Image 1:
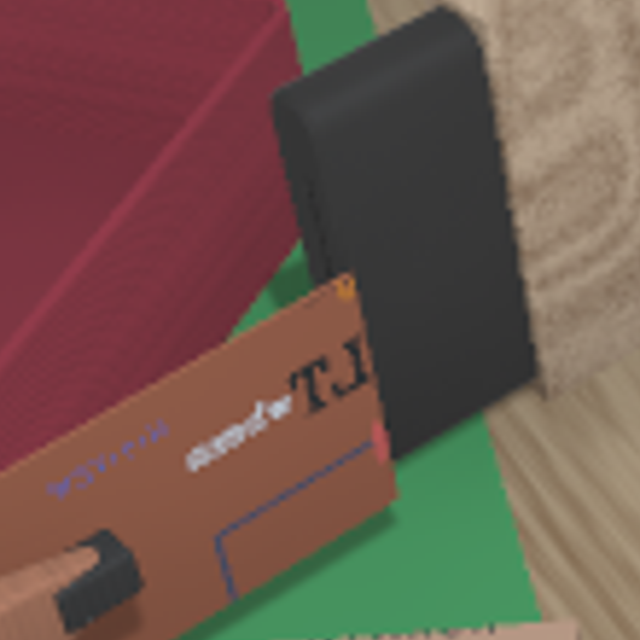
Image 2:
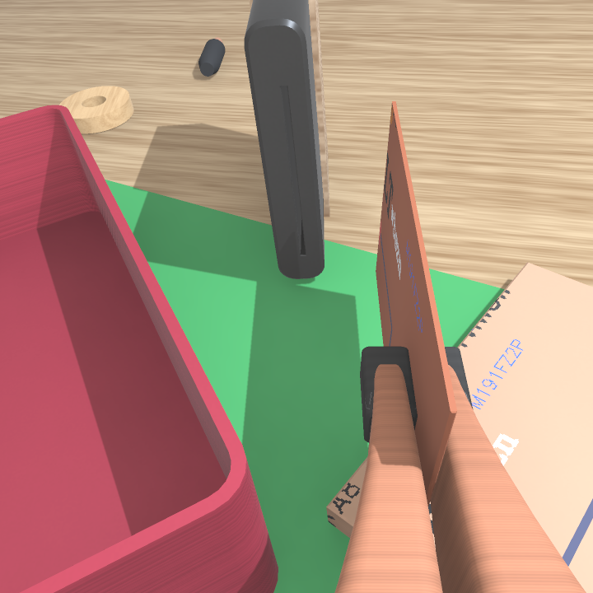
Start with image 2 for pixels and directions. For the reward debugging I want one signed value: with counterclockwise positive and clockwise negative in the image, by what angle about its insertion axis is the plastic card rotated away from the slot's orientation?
-4°

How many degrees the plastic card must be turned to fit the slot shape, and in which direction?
4° counterclockwise

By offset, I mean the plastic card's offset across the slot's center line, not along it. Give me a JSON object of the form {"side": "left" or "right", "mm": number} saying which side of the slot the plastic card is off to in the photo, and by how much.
{"side": "right", "mm": 24}

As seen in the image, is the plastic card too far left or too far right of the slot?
Too far right

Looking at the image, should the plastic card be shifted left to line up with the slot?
Yes
